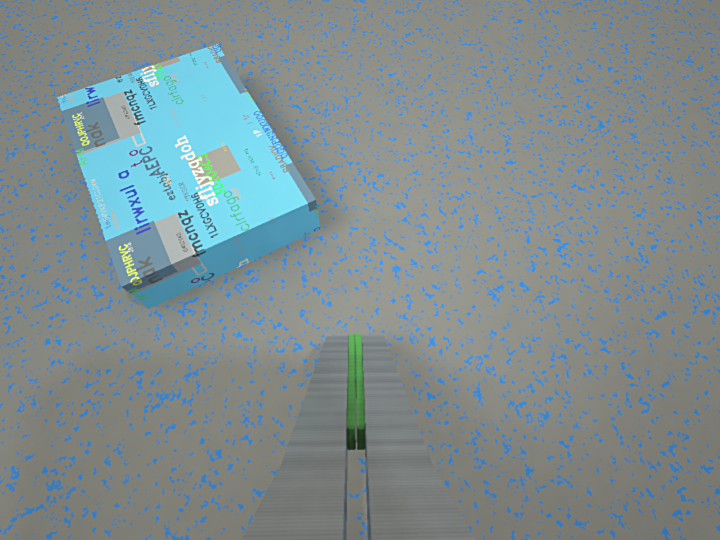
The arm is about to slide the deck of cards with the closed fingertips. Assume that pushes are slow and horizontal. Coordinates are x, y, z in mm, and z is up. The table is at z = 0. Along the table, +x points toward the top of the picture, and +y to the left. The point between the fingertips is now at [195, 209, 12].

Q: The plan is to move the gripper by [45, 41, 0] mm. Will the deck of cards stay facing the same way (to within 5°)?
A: Yes

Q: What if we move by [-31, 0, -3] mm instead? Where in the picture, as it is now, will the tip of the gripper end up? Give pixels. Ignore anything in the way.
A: [354, 468]

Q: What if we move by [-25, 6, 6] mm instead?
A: [329, 436]

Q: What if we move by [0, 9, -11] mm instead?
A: [324, 353]

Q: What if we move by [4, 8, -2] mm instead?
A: [327, 331]
